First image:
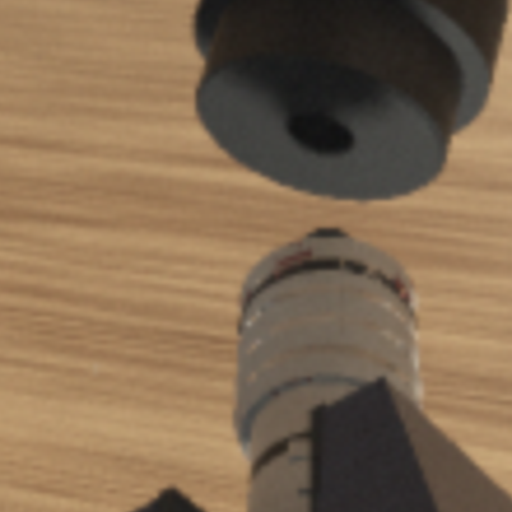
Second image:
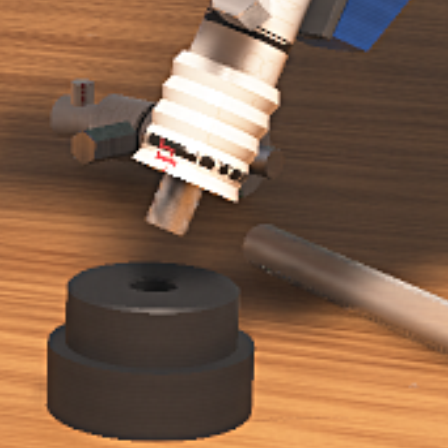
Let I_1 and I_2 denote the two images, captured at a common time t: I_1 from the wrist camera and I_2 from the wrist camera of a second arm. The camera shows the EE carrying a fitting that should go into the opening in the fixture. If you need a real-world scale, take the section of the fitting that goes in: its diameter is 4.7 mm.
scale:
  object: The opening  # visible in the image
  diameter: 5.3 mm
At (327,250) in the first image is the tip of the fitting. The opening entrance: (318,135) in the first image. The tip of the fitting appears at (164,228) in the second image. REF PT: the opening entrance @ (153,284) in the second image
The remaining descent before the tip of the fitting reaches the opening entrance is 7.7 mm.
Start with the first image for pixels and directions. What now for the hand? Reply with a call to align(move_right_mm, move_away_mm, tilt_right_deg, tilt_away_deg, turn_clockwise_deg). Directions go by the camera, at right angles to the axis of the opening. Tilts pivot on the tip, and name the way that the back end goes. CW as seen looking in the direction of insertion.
align(-3.0, -2.8, -10, 24, 0)
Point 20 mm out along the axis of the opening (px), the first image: (248,373)
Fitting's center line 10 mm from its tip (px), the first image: (327,344)
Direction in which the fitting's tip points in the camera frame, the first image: [0.00, -0.61, 0.80]
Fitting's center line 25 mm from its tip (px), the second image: (252,19)
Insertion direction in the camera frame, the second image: [-0.04, 0.94, 0.33]
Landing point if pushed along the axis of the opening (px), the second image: (162,295)
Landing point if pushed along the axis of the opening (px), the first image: (351,163)
